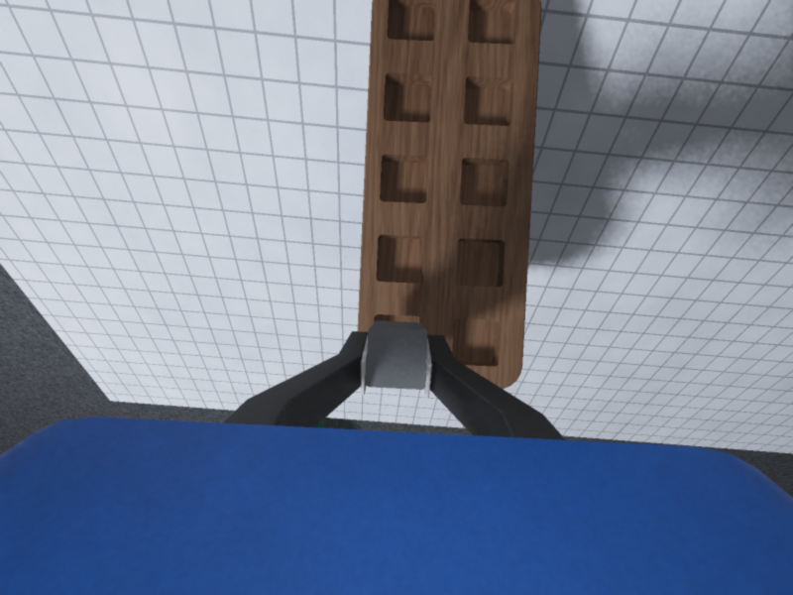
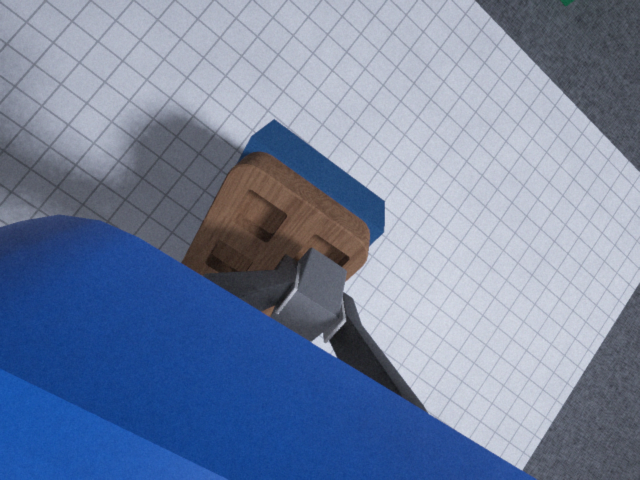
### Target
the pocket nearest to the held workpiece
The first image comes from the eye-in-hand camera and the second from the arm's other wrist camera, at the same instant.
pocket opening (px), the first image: (396, 338)
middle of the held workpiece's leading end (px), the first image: (397, 345)
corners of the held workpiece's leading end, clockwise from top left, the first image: (374, 320), (422, 322), (420, 370), (372, 368)
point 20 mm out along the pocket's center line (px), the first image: (396, 345)
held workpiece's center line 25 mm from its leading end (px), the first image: (396, 356)
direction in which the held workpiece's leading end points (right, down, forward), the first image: [0.01, -0.02, 1.00]
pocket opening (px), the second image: (320, 259)
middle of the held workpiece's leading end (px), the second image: (317, 272)
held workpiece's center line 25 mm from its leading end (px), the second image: (305, 310)
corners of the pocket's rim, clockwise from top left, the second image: (315, 233), (351, 258), (325, 282), (291, 260)
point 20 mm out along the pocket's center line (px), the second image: (312, 285)
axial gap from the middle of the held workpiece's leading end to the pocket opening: 12.0 mm
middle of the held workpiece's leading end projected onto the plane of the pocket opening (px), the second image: (321, 257)
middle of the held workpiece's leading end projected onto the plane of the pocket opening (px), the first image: (397, 341)
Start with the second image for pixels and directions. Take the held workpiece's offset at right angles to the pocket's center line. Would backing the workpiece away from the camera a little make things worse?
No
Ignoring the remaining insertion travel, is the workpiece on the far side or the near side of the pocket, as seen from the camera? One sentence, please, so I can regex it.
It is on the near side.
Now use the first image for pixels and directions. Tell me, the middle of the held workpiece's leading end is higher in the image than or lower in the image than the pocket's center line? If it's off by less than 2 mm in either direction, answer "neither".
neither
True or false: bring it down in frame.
False
